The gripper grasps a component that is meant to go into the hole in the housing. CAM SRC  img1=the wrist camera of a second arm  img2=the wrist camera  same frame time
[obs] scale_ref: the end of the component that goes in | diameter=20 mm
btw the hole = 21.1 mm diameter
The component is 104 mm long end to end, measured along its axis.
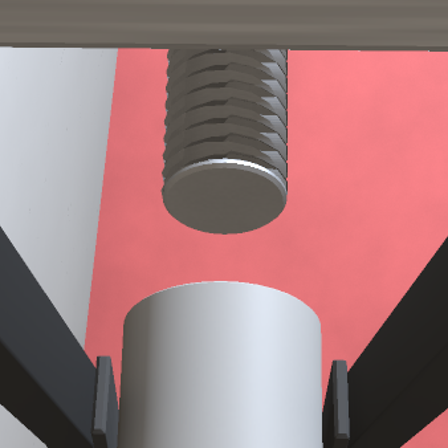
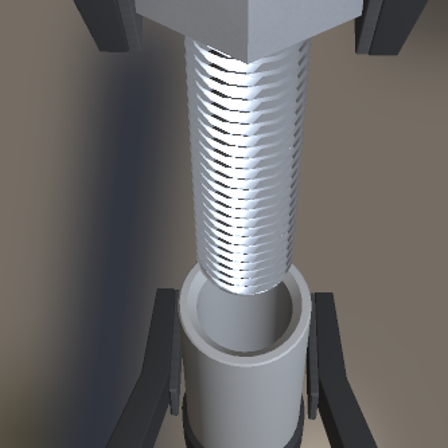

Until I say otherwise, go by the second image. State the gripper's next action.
It's lined up and straight, so slide it straight in.
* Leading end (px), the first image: (224, 202)
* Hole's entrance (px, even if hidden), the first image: (221, 328)
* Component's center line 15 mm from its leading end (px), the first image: (226, 121)
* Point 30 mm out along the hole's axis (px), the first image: (225, 156)
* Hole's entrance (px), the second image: (244, 302)
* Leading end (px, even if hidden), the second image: (245, 253)
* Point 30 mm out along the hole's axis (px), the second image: (245, 233)
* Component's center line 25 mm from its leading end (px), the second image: (246, 188)
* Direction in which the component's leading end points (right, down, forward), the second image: [0.03, 0.64, 0.76]
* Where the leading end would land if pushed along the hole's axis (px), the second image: (244, 302)
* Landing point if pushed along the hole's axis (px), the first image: (221, 328)
